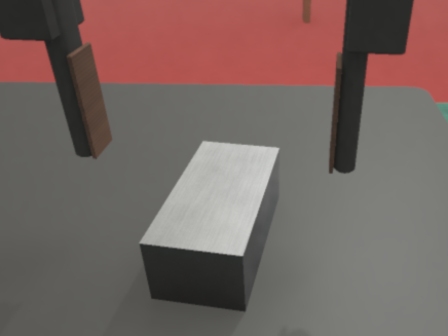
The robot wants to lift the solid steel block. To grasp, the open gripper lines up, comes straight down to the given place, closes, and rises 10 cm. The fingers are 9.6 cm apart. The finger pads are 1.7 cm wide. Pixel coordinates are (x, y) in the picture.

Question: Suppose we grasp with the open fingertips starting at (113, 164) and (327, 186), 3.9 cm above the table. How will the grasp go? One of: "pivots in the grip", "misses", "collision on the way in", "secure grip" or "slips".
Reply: misses
